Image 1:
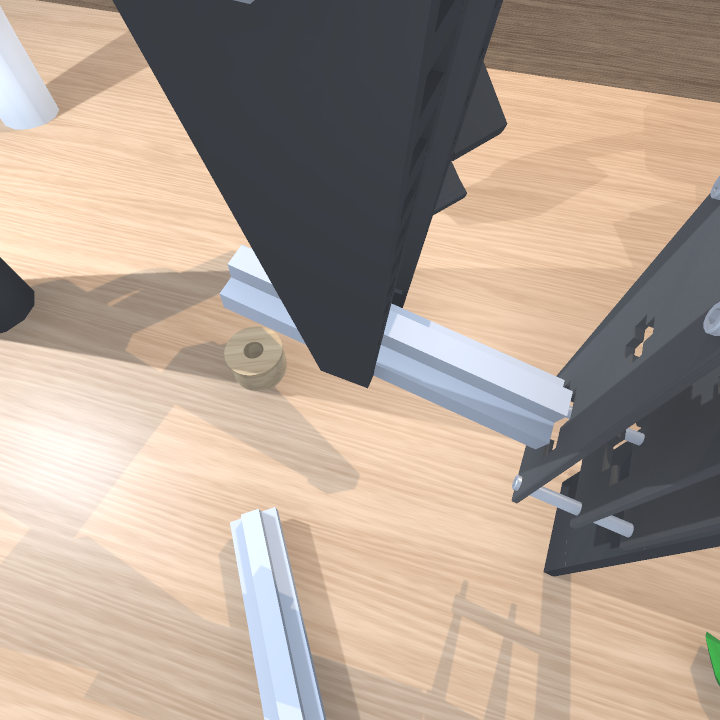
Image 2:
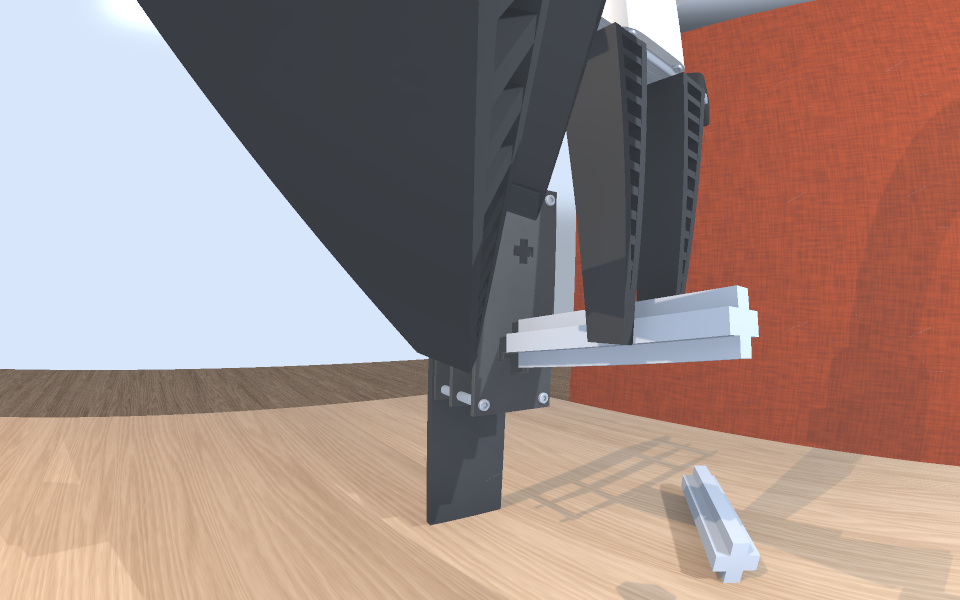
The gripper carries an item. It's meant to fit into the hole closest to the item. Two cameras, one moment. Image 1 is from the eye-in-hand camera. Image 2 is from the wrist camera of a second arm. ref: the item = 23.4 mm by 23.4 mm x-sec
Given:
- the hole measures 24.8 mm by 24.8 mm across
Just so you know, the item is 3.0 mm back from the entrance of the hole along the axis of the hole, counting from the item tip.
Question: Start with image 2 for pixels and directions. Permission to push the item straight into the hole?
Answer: Not yet. Tilt the item's tail end 8.7 degrees down in the image, pivoting on its leading end. Twist it 3.5 degrees counterclockwise, as seen from its tail end. Shift the item 2.6 mm down in the image. Then guide it straight in.
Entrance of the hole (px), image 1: (556, 419)
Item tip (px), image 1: (550, 414)
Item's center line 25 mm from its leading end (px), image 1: (480, 383)
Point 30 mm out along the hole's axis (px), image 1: (470, 385)
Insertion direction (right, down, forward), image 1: [0.91, 0.36, -0.21]
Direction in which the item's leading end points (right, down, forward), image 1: [0.91, 0.41, -0.06]
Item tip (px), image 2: (525, 343)
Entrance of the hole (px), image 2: (520, 348)
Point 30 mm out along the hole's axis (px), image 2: (560, 355)
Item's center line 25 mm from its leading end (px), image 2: (559, 340)
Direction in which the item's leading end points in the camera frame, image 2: [-0.55, 0.13, 0.83]
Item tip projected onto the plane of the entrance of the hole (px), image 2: (521, 343)
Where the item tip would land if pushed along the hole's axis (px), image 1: (559, 418)
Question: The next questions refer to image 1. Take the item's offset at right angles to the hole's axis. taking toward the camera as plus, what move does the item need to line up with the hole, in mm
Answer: -2.6 mm
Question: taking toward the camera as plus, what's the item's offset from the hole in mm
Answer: +2.6 mm
